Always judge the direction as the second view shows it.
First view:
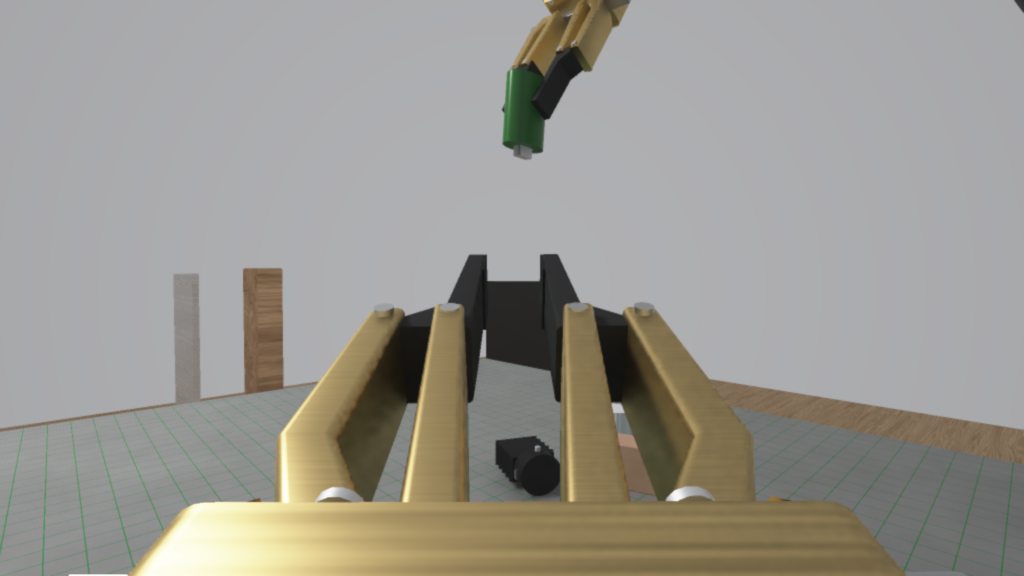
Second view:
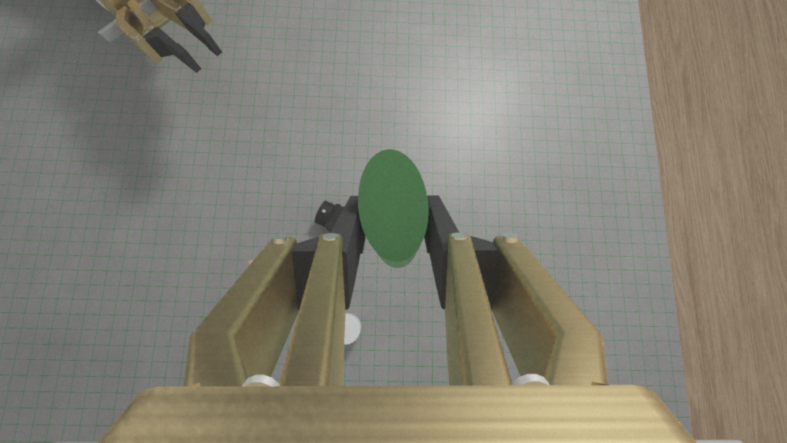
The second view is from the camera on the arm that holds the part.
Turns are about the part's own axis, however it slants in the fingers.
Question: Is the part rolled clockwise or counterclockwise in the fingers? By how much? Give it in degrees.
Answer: counterclockwise, 5 degrees
